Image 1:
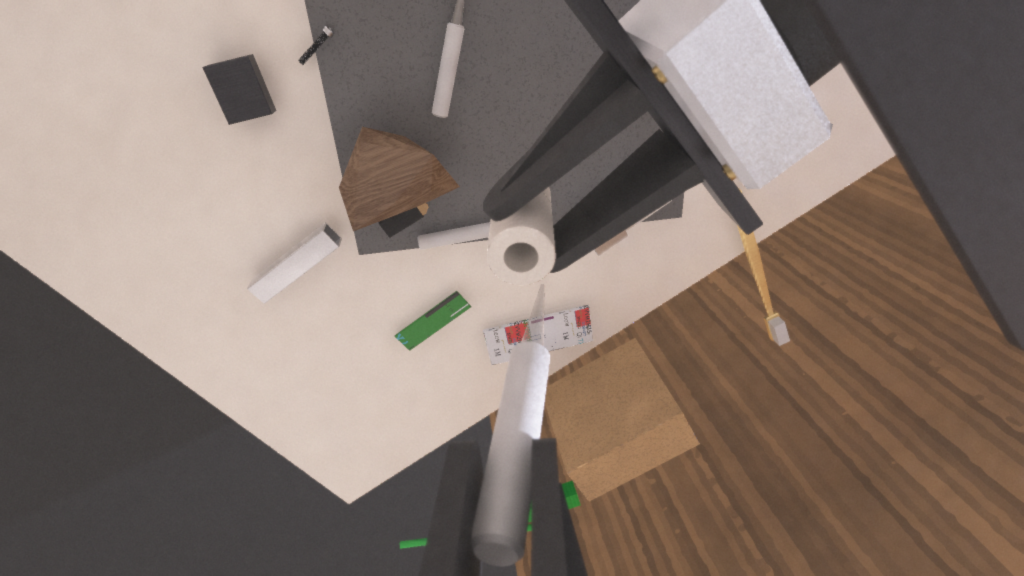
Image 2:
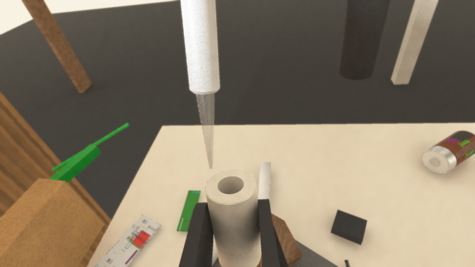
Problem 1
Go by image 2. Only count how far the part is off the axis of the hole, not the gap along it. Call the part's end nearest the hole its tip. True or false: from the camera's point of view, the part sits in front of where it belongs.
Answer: True
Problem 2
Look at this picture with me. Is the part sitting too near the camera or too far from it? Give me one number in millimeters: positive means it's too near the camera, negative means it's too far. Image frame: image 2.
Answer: +2 mm
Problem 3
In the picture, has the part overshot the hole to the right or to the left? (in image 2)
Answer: It has overshot to the left.
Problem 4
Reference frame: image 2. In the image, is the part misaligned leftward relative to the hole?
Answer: Yes
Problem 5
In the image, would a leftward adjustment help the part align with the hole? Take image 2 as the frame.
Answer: No
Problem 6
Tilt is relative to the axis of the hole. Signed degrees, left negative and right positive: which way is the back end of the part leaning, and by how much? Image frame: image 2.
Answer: +4°
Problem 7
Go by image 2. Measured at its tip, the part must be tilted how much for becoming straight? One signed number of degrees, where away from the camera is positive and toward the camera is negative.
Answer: +6°
